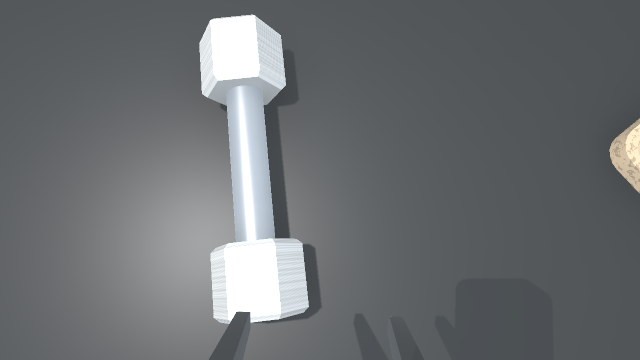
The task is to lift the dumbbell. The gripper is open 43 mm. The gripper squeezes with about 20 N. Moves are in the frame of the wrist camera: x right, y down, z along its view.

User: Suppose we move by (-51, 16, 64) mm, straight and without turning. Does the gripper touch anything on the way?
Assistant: No.
